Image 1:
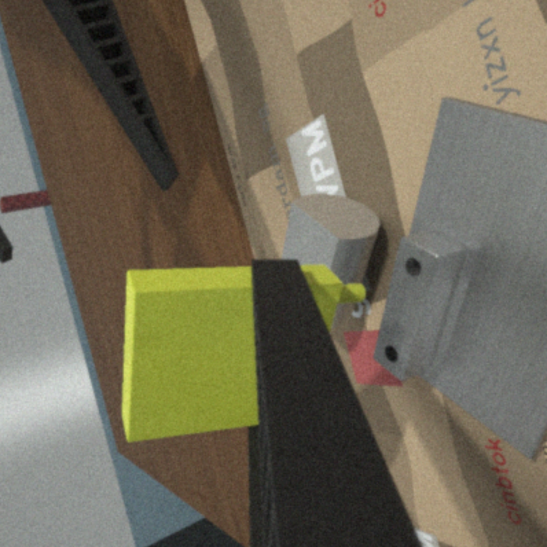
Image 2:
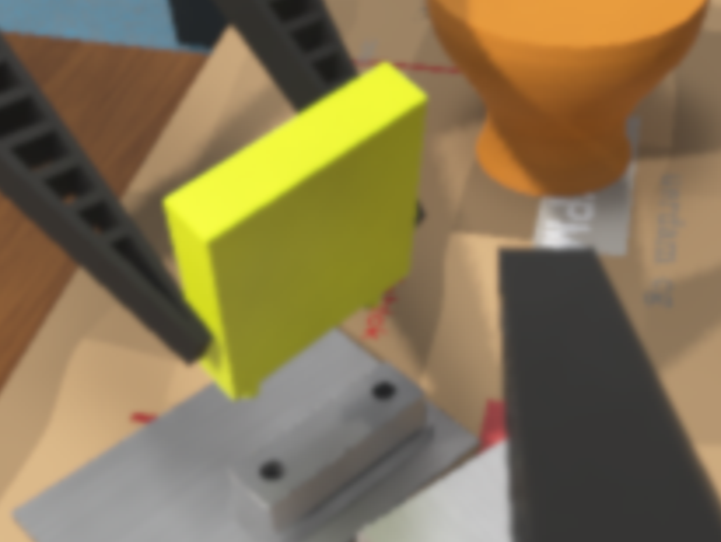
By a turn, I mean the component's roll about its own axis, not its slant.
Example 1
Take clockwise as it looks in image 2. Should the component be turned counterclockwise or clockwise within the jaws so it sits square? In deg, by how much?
1.5° clockwise
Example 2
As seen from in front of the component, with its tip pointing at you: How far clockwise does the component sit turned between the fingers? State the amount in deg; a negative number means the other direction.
1.5
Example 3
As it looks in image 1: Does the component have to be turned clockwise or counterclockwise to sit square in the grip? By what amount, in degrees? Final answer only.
1.5° clockwise
